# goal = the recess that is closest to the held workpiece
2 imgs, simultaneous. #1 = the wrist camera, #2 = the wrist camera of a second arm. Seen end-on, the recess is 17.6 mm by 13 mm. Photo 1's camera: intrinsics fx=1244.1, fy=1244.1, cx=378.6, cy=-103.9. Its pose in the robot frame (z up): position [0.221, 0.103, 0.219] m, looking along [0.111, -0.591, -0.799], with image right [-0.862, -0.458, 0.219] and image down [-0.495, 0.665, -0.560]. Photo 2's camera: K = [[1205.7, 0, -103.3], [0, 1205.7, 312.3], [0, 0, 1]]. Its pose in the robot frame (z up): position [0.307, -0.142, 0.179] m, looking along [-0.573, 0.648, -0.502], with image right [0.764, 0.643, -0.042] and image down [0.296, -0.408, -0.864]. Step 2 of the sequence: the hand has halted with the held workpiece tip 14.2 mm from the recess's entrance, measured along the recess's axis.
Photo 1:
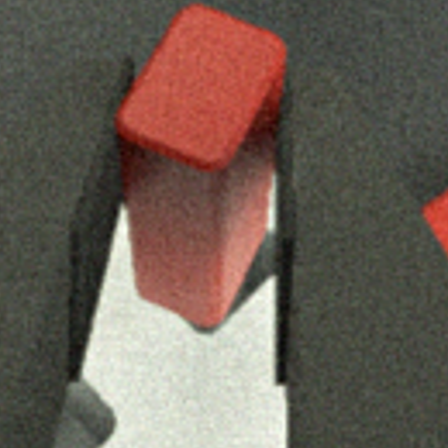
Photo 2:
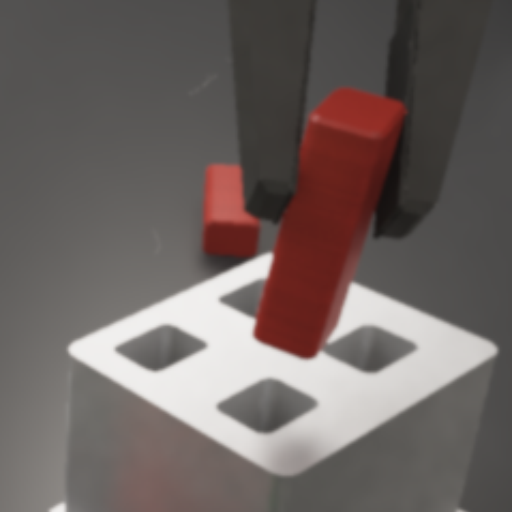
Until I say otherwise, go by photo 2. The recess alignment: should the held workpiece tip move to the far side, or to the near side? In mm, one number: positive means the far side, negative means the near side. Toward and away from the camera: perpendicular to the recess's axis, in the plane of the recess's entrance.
-4.1
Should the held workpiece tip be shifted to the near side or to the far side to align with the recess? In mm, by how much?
near side, 4.1 mm
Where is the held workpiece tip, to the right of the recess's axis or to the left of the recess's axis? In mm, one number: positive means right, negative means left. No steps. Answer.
3.0
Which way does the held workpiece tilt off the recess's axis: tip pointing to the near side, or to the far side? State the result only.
far side
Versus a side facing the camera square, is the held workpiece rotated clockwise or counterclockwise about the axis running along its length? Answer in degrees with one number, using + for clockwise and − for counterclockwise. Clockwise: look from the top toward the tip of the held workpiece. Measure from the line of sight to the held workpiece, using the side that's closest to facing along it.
11
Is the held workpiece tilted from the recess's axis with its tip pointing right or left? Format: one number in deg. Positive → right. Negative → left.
-7
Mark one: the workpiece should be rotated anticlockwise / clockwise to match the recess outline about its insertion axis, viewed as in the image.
clockwise
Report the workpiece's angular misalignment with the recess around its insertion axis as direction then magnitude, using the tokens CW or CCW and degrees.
CCW 20
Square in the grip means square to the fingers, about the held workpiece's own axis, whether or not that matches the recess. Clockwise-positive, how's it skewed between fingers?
+23°
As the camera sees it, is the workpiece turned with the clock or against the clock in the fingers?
with
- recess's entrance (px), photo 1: [218, 264]
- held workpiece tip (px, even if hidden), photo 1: [202, 254]
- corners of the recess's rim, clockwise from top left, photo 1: [139, 274], [231, 190], [295, 254], [205, 343]
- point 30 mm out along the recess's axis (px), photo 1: [247, 183]
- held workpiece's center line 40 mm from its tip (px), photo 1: [202, 106]
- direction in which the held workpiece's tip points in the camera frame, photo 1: [-0.11, 0.61, 0.78]
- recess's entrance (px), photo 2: [267, 404]
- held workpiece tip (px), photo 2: [294, 332]
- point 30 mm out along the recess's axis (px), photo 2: [286, 265]
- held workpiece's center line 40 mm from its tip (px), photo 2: [351, 137]
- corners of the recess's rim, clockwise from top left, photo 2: [209, 406], [269, 374], [325, 403], [264, 438]
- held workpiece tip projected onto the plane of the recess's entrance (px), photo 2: [285, 395]
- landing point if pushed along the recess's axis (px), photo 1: [191, 288]
